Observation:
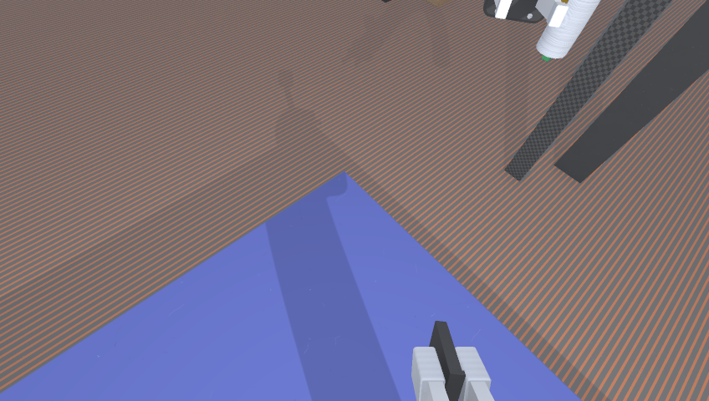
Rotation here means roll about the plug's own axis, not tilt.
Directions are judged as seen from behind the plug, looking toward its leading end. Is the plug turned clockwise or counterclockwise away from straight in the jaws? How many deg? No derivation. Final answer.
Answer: Clockwise, 5.9°

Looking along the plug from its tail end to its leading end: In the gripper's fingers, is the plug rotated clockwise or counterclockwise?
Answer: Clockwise

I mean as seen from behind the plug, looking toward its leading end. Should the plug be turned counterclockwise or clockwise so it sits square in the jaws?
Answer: Counterclockwise

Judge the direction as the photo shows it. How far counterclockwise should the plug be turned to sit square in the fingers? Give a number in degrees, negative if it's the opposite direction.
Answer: +5.9
